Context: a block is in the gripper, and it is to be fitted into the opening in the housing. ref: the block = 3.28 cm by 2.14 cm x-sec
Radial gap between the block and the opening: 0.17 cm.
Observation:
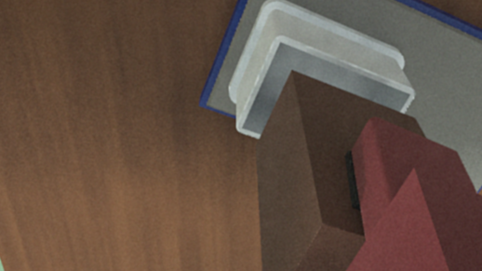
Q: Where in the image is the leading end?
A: (335, 131)
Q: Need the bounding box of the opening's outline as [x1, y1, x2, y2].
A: [241, 41, 410, 170]
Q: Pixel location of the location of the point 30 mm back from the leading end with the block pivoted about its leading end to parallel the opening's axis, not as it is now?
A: (357, 208)
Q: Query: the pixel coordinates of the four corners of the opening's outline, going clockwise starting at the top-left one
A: (280, 41), (410, 94), (364, 170), (241, 128)
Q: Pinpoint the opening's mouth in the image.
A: (326, 111)
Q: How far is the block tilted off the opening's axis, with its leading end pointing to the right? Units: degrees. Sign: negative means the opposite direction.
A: 0
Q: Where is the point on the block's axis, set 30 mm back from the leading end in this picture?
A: (357, 207)
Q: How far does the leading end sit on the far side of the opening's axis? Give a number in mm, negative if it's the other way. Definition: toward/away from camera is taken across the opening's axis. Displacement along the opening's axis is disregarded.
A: 0.7
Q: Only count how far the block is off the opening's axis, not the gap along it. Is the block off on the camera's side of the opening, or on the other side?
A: the other side
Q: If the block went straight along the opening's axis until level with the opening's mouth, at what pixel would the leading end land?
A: (329, 112)
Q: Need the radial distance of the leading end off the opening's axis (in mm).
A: 1.1 mm
